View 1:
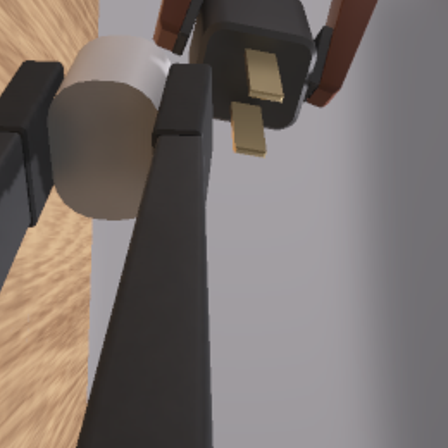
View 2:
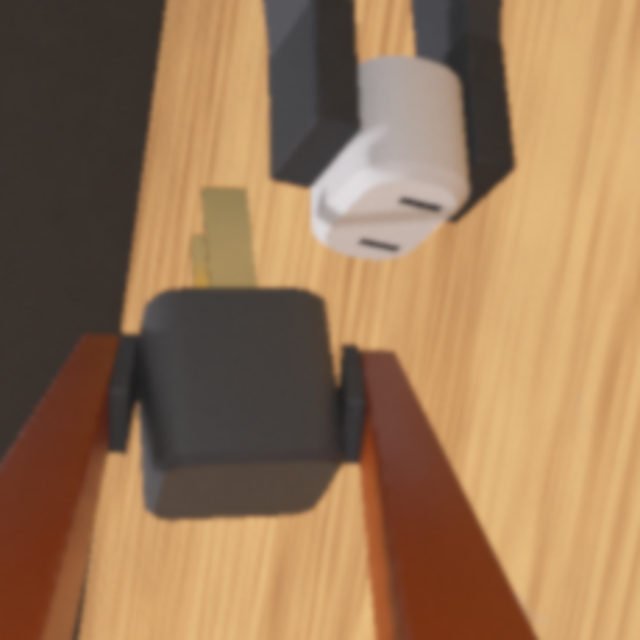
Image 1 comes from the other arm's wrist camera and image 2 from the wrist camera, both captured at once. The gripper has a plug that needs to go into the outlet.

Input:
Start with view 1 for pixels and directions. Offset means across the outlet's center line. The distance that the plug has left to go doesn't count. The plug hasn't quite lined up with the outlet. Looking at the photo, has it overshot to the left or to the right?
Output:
It has overshot to the right.
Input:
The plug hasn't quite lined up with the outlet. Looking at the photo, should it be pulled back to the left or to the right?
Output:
It should be pulled back to the left.
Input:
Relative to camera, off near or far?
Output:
Far
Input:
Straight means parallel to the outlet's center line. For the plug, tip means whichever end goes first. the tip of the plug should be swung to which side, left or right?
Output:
left
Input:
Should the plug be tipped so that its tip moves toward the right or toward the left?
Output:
Its tip should move toward the left.
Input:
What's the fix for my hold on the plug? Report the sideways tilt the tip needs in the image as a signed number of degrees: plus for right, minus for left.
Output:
-5°
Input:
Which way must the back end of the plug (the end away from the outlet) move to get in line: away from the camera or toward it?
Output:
Away from the camera
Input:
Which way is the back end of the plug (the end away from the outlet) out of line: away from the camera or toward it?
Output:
Toward it
